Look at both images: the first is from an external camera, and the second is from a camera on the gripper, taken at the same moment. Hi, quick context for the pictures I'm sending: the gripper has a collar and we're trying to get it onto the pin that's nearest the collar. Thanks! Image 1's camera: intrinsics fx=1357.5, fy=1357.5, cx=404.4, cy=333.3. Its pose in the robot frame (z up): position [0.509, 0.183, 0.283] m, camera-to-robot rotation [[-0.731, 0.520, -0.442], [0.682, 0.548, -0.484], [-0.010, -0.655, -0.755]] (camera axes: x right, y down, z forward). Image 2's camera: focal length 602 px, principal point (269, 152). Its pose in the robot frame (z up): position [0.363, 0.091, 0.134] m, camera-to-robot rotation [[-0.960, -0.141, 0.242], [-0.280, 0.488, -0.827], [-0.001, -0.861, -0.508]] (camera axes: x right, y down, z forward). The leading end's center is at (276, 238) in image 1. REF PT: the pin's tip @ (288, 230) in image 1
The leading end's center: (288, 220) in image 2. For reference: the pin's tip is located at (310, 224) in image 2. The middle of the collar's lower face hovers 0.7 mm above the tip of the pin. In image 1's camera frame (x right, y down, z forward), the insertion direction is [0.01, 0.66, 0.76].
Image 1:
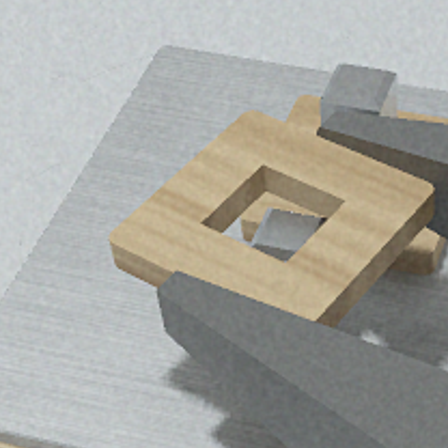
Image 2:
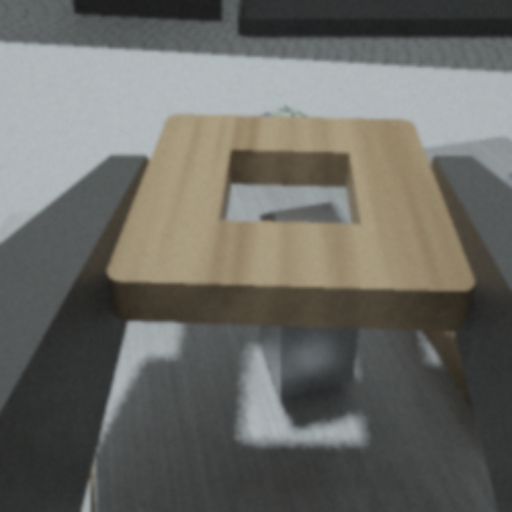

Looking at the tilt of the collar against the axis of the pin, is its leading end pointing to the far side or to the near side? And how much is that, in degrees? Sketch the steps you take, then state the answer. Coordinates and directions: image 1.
Leading end at (276, 238)
10 mm back along its center line: (273, 205)
If it were straight, that would be at (272, 206)
The difference has a component of 0.5 px to the far side
At about 3.16 px/mm, that's 0.5 / 3.16 = 0.2 mm
Its back end leans asin(0.2 / 10) = 1° that way, so its leading end points to the near side
So: 1 deg to the near side
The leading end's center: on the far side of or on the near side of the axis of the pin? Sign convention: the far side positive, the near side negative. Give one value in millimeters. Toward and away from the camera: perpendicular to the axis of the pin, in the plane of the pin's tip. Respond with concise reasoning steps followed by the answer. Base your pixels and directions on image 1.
Image 1: leading end at (276, 238), pin at (288, 230)
Image 2: leading end at (288, 220), pin at (310, 224)
Let g be the gap along the axis, d the offset away from image 1's camera, and s the offset to the right in image 1
s ≈ -2.9 mm
In image 1 it looks -1.6 mm out along the axis: 0.71 g + 0.7 d = -1.6
In image 2 it looks -4.1 mm across the axis (right is positive): 0.73 d + 0.69 s = -4.1
Solving: g = 0.6 mm, d = -2.9 mm
So: -2.9
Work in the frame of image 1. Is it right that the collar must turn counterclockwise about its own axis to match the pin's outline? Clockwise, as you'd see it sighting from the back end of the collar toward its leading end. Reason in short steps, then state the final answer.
Across its leading end, its midline runs from (184, 196) to (374, 283)
Matched to the pin, that would run from (167, 218) to (389, 259)
So it's rolled about 17° clockwise
So: Yes
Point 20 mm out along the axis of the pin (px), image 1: (281, 164)
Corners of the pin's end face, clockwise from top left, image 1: (272, 208), (321, 217), (305, 253), (255, 243)
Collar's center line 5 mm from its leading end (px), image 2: (289, 197)
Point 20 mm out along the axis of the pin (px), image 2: (314, 129)
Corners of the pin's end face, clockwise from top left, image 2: (271, 211), (329, 201), (352, 238), (289, 250)
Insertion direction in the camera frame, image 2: [0.00, 0.86, 0.51]
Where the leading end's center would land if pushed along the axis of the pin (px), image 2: (288, 223)
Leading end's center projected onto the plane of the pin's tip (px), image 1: (276, 240)
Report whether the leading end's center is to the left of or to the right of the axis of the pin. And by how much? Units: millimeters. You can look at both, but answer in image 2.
4.1 mm left
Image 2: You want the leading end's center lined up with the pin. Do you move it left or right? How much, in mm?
4.1 mm right
